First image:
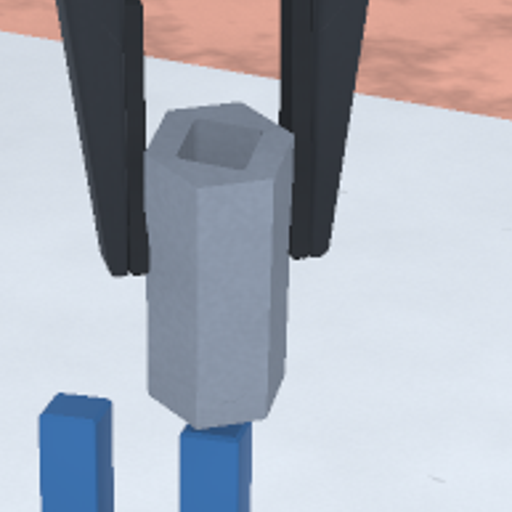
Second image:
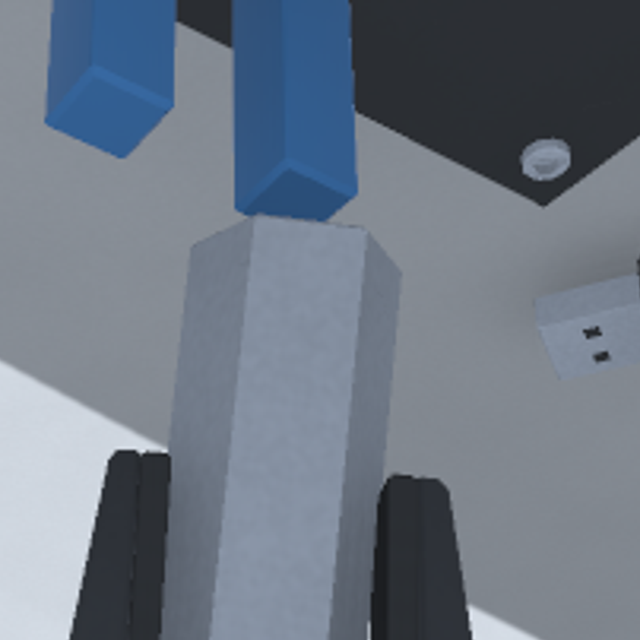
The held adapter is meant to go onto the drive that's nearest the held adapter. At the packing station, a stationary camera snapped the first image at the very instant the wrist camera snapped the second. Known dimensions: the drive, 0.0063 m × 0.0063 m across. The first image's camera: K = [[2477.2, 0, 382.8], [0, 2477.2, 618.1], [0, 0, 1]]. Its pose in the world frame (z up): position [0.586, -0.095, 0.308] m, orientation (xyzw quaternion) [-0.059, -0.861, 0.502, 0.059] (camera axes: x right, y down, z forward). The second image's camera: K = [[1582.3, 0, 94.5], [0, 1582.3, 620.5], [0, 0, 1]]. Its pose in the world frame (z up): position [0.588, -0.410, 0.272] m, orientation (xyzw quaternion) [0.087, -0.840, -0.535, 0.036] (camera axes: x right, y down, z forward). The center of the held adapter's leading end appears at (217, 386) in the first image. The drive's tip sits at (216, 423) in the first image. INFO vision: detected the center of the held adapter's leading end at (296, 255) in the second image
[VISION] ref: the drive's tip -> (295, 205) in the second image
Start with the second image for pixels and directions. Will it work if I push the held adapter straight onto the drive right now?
Not yet. Swing the held adapter's rear end 7° right and 16° toward the camera, pivoting on its leading end. Then guide it straight on.
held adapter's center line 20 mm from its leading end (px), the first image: (218, 230)
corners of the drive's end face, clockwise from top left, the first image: (197, 409), (248, 416), (235, 437), (184, 430)
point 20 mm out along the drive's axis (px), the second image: (302, 454)
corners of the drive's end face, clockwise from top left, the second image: (240, 212), (288, 168), (351, 198), (302, 240)
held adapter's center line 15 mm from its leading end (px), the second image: (274, 468)
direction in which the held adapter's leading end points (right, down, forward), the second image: [0.12, -0.98, 0.15]
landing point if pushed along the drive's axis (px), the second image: (295, 206)
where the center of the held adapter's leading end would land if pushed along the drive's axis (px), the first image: (216, 423)
